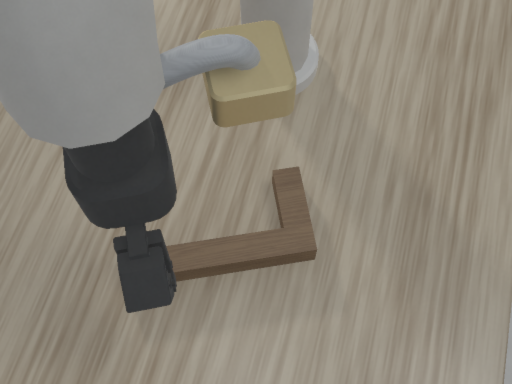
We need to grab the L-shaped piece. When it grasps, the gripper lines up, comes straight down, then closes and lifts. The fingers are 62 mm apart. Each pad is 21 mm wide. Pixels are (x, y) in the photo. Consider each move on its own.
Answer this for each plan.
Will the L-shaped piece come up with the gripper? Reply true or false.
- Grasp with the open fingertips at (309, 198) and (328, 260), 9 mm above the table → false
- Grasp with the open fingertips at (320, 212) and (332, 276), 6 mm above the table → false
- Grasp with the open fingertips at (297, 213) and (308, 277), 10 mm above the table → false
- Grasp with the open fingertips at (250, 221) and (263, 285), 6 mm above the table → true
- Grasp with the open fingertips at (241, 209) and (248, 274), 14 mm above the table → true
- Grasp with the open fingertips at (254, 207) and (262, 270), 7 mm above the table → true
